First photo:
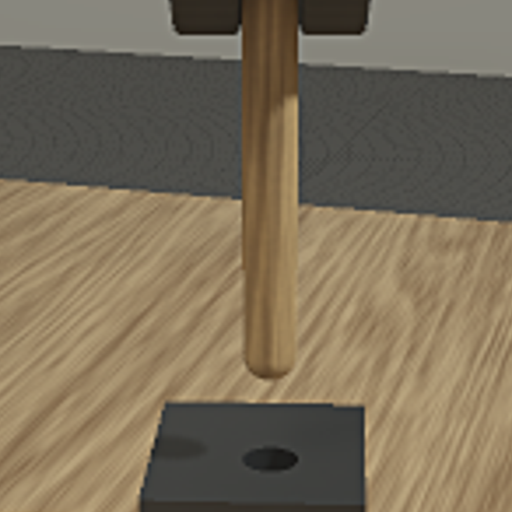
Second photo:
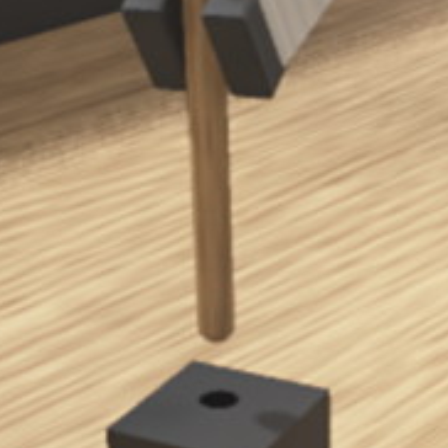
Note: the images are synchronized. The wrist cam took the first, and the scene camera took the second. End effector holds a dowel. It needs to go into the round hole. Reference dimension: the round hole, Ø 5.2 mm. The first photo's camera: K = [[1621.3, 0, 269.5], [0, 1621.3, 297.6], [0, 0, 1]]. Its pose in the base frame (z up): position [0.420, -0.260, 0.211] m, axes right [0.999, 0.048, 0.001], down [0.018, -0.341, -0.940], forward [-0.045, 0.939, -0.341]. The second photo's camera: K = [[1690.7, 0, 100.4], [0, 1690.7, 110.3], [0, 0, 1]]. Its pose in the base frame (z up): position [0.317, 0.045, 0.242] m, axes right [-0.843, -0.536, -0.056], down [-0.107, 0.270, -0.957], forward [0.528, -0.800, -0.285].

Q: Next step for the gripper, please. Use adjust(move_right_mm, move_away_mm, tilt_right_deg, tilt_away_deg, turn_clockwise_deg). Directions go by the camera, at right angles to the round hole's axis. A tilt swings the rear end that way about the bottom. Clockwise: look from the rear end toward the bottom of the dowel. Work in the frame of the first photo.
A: adjust(0.1, -0.1, 0, 0, 0)
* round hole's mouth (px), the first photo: [270, 459]
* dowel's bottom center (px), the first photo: [270, 378]
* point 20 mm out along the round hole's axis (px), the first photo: [270, 255]
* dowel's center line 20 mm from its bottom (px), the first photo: [270, 166]
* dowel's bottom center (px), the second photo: [216, 341]
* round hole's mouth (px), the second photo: [219, 399]
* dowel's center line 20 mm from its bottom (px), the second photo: [210, 190]
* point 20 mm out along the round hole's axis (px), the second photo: [213, 252]
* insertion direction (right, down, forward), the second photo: [0.06, 0.96, 0.28]
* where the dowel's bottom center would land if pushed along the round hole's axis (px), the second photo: [219, 400]
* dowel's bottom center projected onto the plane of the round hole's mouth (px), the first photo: [269, 458]
